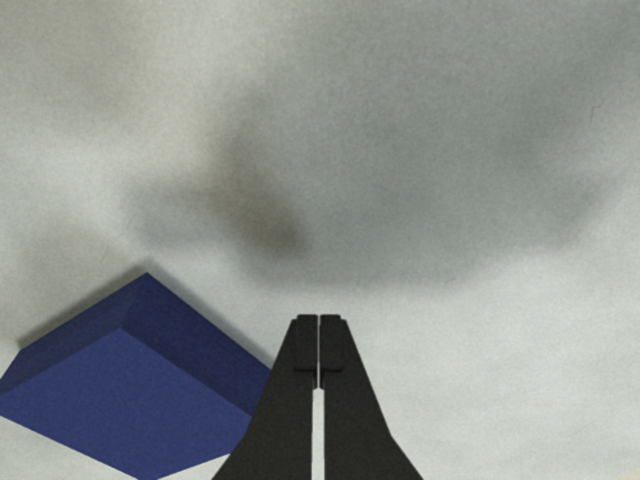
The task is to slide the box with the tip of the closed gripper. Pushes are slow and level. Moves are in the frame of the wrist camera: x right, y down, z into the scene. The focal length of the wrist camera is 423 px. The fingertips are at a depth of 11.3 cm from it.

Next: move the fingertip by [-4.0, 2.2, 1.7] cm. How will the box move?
It slides along with almost no turn.

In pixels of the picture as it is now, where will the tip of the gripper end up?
[187, 385]

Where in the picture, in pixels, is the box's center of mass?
[146, 392]

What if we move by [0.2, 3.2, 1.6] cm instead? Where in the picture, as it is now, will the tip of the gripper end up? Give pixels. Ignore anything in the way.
[326, 419]

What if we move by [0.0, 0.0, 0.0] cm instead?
[318, 325]

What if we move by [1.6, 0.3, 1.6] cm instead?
[370, 323]
